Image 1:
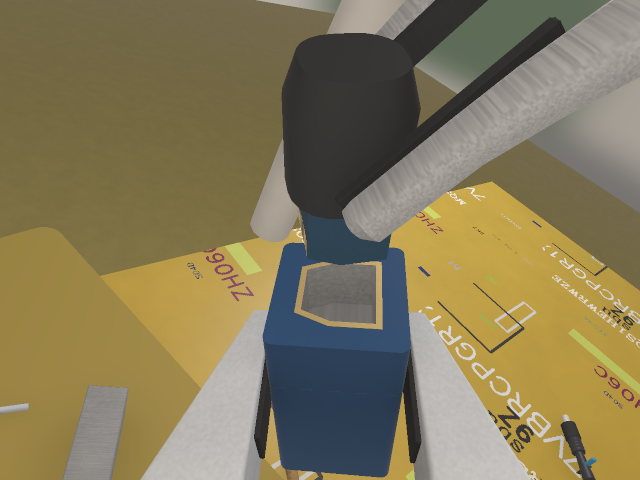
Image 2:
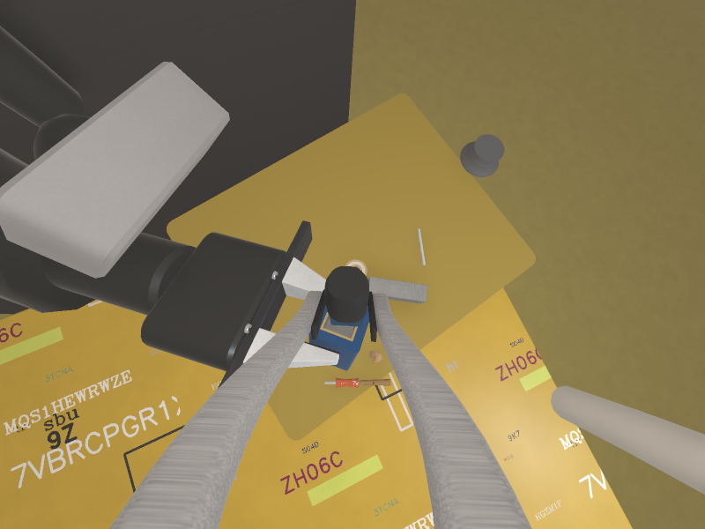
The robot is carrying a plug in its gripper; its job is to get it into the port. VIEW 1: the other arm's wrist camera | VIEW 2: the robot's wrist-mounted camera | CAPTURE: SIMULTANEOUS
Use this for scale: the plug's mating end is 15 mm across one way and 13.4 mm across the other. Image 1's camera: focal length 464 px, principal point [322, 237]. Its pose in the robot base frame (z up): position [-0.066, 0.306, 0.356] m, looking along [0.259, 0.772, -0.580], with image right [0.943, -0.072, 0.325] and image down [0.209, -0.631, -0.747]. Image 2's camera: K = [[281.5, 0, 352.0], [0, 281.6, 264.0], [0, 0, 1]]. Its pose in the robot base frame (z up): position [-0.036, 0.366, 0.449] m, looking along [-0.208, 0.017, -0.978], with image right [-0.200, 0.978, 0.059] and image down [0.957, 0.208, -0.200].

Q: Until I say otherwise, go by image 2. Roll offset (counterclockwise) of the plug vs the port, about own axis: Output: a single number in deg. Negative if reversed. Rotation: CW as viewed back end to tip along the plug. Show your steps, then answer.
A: Across its tip, its midline runs from [332, 311] to [362, 313]
Matched to the port, that would run from [333, 308] to [362, 317]
So it's rolled about 16° counterclockwise
Answer: 16
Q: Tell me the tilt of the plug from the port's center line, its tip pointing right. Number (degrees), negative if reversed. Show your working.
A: Tip at [347, 312]
30 mm back along its center line: [346, 286]
If it were straight, that would be at [355, 285]
The difference has a component of 8.6 px left
At about 2.5 px/mm, that's 8.6 / 2.5 = 3.4 mm
Its back end leans asin(3.4 / 30) = 7° that way, so its tip points right
Answer: 7
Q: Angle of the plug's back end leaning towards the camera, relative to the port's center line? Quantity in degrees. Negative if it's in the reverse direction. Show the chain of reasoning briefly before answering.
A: Tip at [347, 312]
30 mm back along its center line: [346, 286]
If it were straight, that would be at [355, 285]
The difference has a component of 2.6 px closer to the camera
At about 2.23 px/mm, that's 2.6 / 2.23 = 1.2 mm
Its back end leans asin(1.2 / 30) = 2° that way, so its tip points farther from the camera
Answer: 2
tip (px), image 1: [339, 234]
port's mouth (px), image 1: [339, 290]
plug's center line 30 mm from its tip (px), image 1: [351, 78]
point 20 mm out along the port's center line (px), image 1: [341, 207]
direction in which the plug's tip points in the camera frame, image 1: [-0.03, 0.70, 0.72]
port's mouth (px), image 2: [341, 321]
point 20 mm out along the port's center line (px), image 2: [345, 306]
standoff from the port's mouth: 12.8 mm
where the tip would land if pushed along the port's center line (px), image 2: [345, 321]
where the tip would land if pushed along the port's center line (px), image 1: [338, 284]
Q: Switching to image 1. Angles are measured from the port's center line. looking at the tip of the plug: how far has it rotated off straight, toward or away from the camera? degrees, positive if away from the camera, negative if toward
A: +6°
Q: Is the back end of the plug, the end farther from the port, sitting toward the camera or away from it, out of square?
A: Toward the camera
